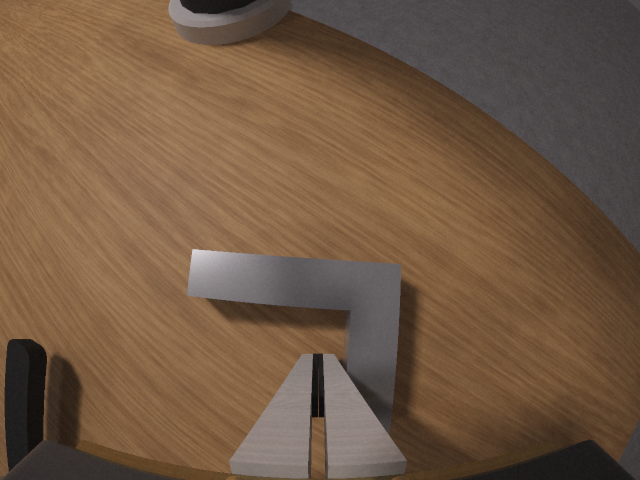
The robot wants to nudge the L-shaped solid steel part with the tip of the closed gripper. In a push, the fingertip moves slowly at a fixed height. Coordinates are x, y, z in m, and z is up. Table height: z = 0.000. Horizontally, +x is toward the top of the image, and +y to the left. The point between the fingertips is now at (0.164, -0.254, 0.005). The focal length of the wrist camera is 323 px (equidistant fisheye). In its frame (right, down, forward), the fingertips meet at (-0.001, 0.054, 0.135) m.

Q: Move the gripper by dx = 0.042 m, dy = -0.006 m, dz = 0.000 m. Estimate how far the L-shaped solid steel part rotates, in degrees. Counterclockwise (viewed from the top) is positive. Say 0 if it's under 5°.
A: 0
